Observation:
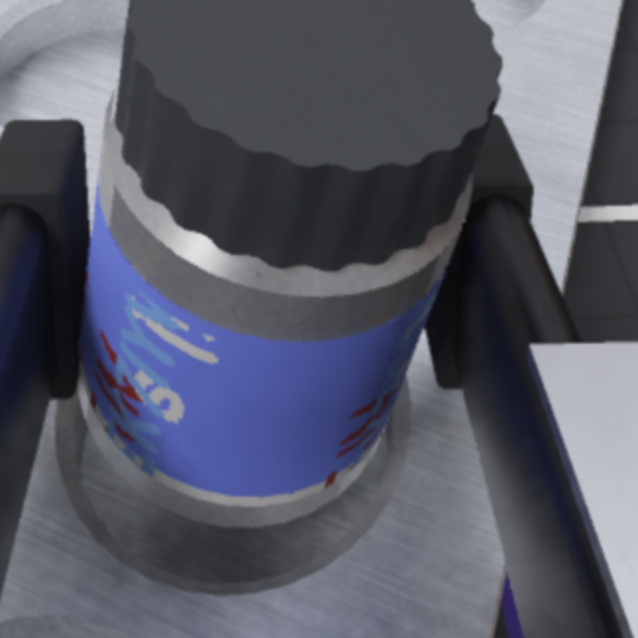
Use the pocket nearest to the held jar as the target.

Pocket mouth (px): (235, 399)
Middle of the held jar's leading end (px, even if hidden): (234, 373)
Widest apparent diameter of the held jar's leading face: 278 px
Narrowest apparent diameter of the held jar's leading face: 255 px
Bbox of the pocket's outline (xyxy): [73, 264, 393, 573]
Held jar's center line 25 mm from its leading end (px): (268, 229)
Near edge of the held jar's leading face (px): (237, 517)
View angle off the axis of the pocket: 31.5 degrees
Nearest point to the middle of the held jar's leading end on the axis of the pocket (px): (234, 376)
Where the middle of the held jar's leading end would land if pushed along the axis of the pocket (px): (234, 396)
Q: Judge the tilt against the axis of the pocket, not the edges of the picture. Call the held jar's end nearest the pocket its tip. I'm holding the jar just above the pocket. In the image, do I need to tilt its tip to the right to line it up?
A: Yes
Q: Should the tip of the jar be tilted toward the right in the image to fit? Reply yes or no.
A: yes
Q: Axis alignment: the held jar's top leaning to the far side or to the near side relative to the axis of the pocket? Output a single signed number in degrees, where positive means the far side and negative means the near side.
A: 0.1
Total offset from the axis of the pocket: 0.4 mm
